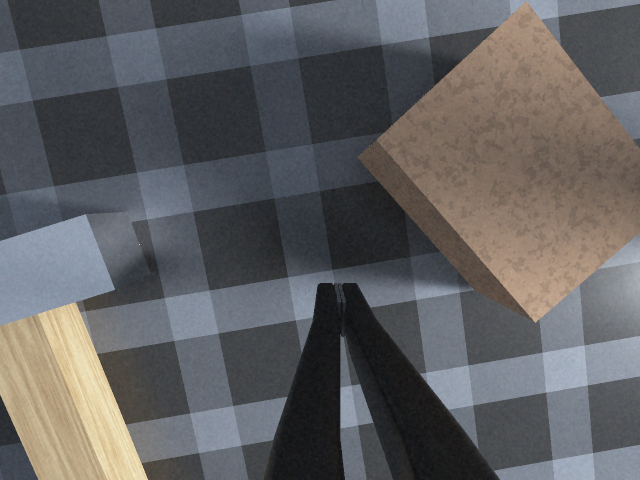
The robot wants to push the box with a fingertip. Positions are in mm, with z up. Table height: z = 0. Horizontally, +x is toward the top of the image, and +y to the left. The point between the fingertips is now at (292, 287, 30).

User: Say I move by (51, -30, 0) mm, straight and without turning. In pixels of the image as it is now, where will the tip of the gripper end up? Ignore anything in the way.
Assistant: (428, 148)

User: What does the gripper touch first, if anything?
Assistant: The box

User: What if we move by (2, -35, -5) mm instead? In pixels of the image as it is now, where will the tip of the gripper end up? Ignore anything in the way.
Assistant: (432, 290)

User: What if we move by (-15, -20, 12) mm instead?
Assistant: (401, 354)

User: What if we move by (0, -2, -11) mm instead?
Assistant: (339, 291)
